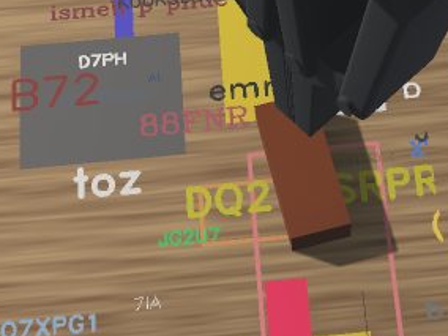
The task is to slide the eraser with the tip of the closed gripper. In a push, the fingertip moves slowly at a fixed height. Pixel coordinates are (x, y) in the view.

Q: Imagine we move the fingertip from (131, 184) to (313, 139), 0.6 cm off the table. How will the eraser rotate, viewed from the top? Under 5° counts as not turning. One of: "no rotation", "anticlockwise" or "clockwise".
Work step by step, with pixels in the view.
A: In the view, it goes mostly right.
The center of mass is at (302, 170).
The push's line passes above the center of mass.
Pushing right, above the center of mass, turns it clockwise.
Answer: clockwise
